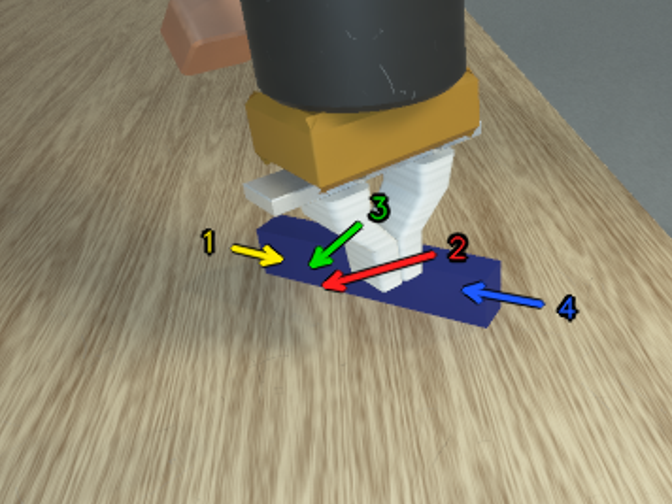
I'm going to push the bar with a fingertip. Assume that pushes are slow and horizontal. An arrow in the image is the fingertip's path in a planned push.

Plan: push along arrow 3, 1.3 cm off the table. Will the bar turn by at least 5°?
Yes
